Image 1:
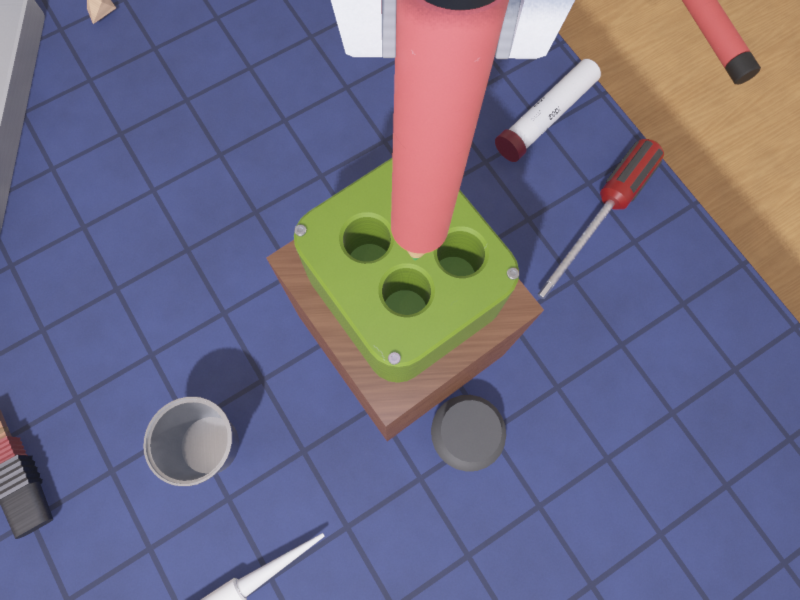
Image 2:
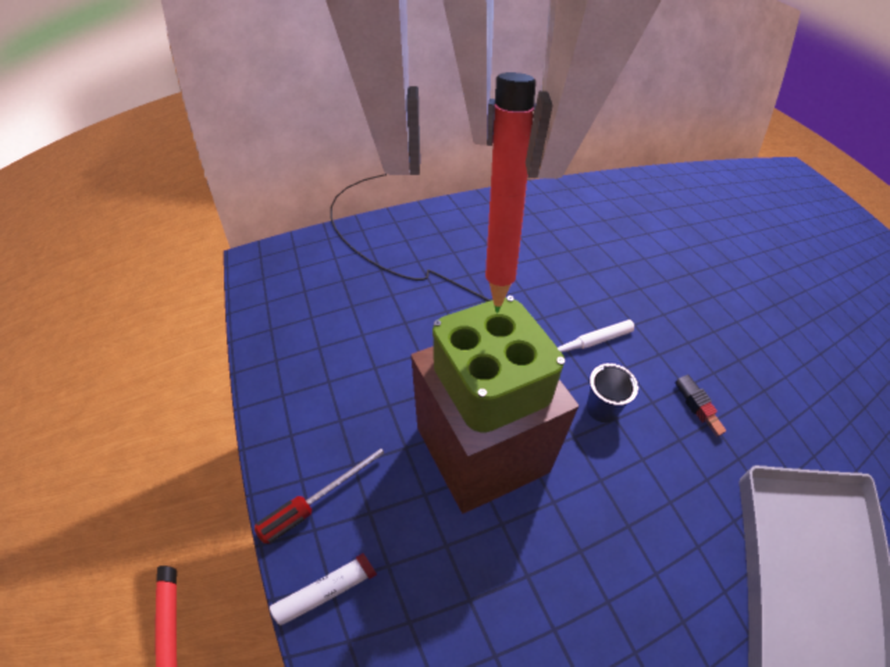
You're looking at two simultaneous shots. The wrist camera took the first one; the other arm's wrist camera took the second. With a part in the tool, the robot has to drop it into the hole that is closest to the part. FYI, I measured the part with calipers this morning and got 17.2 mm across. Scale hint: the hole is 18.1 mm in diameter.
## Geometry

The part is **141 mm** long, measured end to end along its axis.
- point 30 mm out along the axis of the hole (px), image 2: (504, 290)

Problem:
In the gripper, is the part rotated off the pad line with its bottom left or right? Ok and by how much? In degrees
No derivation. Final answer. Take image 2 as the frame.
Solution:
right, 1 degree
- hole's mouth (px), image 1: (406, 290)

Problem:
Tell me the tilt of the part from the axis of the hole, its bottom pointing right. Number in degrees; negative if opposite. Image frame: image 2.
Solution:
+1

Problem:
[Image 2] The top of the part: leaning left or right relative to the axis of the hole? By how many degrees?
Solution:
left, 1 degree

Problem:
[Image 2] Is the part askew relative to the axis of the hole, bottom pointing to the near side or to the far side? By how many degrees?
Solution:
near side, 1 degree

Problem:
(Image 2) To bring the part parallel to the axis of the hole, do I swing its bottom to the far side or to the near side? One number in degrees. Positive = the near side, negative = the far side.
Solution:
-1
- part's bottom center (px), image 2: (497, 312)

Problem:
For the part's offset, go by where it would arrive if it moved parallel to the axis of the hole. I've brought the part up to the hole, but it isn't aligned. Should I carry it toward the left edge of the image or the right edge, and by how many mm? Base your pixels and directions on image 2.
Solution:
The right edge, 2.7 mm

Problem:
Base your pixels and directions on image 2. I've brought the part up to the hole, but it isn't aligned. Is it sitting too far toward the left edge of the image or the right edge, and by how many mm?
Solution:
The left edge, 2.7 mm
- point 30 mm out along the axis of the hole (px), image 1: (408, 262)

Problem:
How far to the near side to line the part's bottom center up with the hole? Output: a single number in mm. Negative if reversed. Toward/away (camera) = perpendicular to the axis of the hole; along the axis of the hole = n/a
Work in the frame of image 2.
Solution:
-6.1

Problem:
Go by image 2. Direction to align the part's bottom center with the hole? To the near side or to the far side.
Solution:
far side
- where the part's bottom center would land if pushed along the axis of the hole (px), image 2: (494, 331)
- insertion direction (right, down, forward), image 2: [0.00, 0.66, 0.75]
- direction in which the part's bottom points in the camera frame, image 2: [0.01, 0.67, 0.75]
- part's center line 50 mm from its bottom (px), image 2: (503, 244)
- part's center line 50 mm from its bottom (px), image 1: (424, 194)
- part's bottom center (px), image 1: (415, 258)
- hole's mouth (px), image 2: (499, 325)
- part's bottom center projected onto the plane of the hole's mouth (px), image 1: (413, 274)

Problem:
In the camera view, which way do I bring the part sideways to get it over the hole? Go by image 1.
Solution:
To the left

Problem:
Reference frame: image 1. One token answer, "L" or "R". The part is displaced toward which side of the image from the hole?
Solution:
R
